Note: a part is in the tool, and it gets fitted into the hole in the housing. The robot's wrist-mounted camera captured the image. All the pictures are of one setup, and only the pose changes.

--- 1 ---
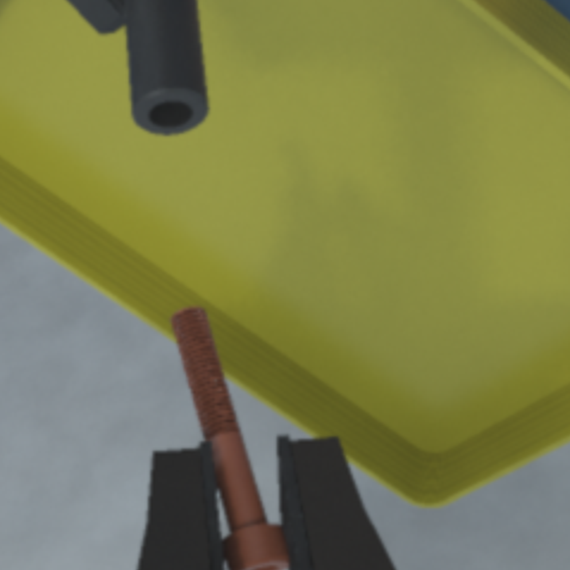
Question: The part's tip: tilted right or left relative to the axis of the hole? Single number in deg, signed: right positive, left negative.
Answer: -9.7

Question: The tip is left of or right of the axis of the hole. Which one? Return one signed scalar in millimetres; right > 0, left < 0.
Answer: 0

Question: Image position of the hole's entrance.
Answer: (170, 114)

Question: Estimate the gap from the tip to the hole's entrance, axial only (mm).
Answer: 25

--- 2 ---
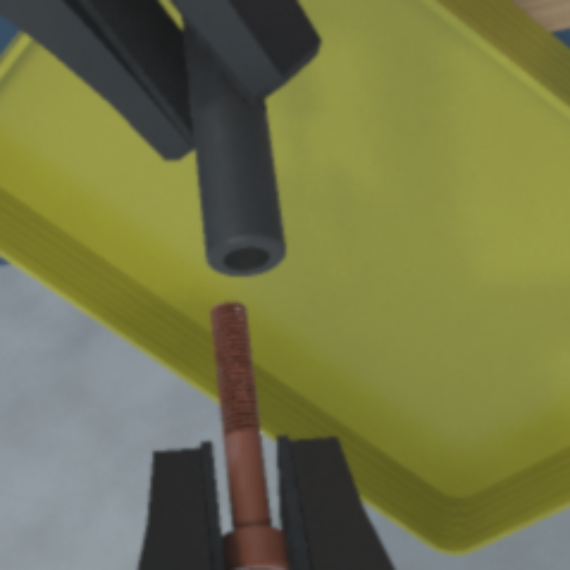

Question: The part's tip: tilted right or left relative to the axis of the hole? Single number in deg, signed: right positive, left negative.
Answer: 0.0

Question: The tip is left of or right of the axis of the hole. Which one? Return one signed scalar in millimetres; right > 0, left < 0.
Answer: -3

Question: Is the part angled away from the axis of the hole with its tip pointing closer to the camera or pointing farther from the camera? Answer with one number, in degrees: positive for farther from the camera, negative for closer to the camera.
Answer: -0.1

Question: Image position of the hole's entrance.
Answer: (246, 259)

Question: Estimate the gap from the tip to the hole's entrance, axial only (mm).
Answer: 7

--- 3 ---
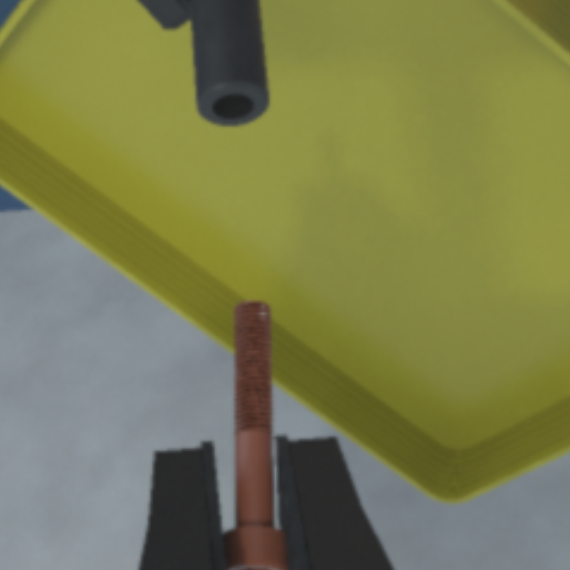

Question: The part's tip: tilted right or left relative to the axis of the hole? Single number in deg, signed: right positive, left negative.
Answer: 3.8

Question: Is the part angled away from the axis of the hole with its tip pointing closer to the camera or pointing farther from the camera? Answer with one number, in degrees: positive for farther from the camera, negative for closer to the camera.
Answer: 0.0

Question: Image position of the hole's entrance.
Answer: (233, 106)

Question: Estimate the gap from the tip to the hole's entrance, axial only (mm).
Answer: 31

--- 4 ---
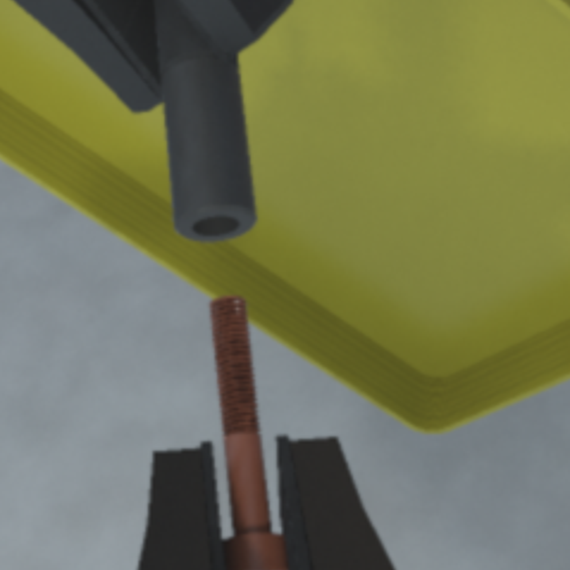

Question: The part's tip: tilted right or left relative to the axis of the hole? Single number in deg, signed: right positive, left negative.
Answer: -0.2

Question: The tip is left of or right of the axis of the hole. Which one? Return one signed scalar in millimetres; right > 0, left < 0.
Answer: 0

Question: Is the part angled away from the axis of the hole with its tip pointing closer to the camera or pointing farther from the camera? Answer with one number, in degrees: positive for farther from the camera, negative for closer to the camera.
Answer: 0.0

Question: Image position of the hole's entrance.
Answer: (215, 226)

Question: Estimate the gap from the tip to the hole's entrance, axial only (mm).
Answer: 9

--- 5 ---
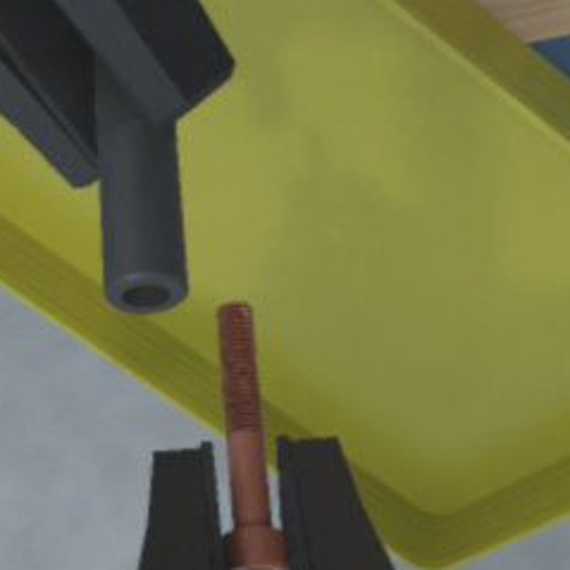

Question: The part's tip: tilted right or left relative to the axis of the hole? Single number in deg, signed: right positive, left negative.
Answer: 0.7

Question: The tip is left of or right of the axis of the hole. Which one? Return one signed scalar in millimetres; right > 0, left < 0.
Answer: 9

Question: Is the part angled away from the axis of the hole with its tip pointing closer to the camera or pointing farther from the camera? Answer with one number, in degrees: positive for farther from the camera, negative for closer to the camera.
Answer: 0.0

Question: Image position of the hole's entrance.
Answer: (146, 296)

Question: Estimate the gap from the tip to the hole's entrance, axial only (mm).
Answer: 0

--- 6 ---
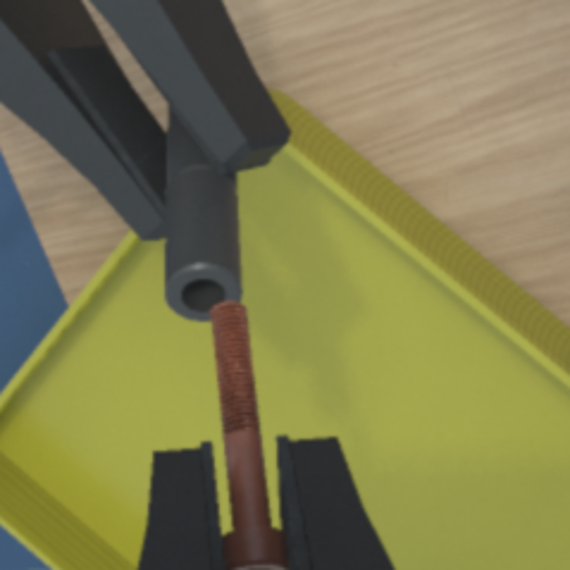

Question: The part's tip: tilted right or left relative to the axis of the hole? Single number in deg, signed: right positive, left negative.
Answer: -3.9

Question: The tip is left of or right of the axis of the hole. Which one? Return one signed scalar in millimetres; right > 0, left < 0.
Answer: 3

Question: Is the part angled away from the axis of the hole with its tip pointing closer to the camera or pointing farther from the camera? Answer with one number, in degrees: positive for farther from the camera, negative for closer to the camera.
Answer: -19.9

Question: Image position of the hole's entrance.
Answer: (203, 295)

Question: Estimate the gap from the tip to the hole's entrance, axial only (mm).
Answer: 8

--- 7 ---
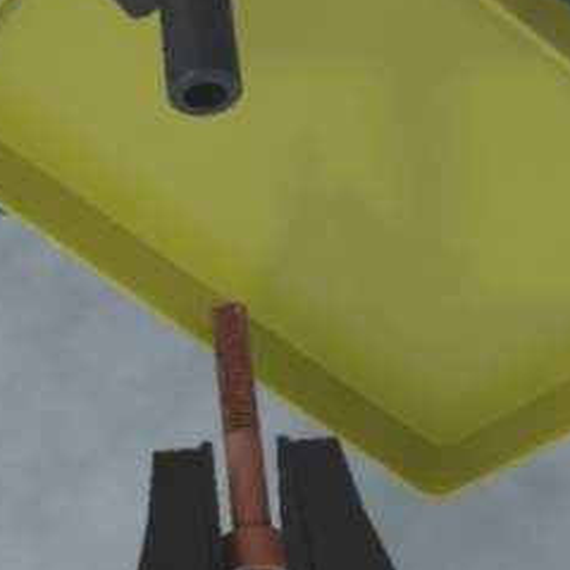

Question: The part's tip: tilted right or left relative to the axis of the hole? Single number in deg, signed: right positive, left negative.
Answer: 0.0

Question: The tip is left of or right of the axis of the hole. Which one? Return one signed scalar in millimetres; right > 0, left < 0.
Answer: 0

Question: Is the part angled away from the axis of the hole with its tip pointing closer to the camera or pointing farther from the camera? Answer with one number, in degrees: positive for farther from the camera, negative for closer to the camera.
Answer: 0.0

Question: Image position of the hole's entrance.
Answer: (205, 95)

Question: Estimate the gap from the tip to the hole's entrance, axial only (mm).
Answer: 28

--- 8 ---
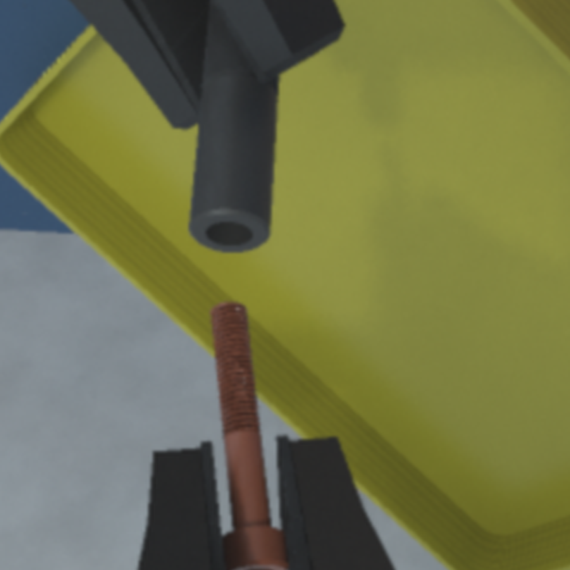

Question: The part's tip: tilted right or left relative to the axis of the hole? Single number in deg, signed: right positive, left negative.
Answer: -9.3

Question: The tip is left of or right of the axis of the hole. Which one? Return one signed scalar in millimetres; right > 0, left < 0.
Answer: 1

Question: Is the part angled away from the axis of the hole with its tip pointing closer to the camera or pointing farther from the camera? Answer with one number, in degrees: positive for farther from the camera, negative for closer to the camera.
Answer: 0.2

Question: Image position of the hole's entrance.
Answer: (229, 234)

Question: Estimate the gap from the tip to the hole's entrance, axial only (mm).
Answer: 9
